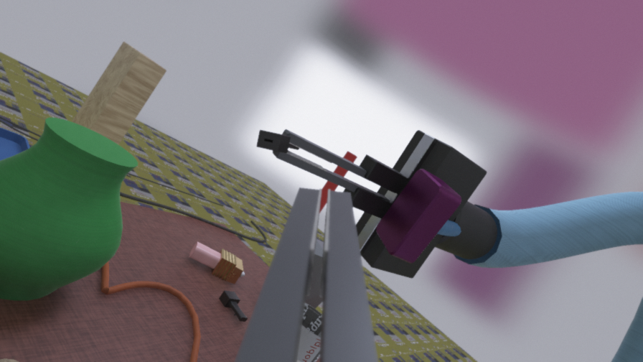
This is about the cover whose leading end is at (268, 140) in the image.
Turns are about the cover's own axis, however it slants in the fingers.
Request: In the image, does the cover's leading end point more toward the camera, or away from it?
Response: toward
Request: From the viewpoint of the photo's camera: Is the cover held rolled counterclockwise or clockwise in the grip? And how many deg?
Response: counterclockwise, 20°
